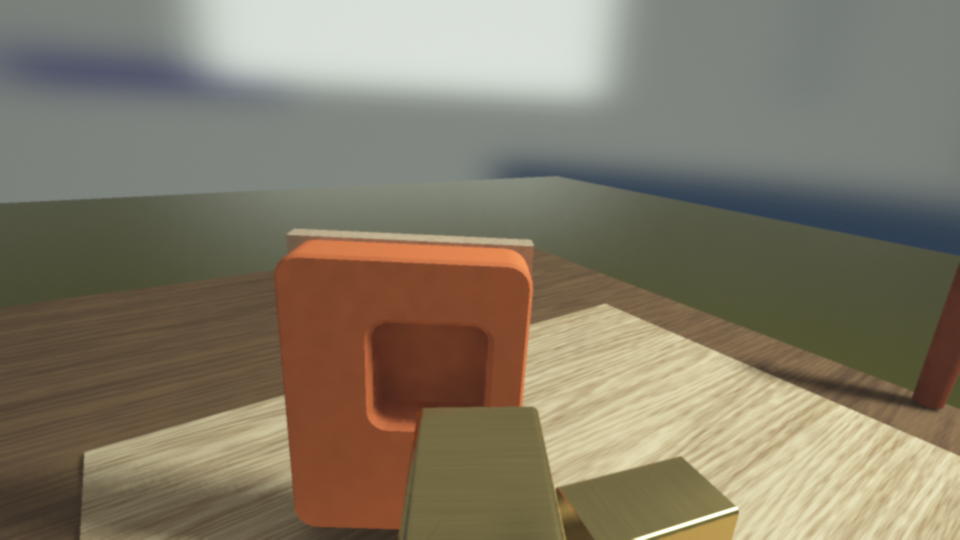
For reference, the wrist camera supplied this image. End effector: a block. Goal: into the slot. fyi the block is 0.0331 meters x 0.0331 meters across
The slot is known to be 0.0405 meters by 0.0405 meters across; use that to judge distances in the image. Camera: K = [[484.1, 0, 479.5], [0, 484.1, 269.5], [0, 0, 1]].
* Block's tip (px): (477, 455)
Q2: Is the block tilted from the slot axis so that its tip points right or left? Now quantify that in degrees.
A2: Left, 1°
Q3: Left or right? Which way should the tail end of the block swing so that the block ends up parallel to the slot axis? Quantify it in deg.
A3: Left, 1°
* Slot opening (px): (428, 379)
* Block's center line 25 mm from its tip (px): (480, 531)
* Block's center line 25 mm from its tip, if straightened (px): (478, 527)
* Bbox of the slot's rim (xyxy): [369, 324, 489, 429]
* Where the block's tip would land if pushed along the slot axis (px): (477, 384)
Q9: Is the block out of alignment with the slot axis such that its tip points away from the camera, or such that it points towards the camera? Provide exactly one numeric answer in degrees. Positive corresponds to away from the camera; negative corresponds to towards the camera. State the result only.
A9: -3
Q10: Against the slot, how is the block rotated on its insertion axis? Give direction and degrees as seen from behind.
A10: Anticlockwise 3°
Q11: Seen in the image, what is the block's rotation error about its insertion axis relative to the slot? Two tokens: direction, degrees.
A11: anticlockwise 3
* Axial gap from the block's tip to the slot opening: 36.7 mm
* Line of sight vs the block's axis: 42°
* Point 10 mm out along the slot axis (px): (426, 395)
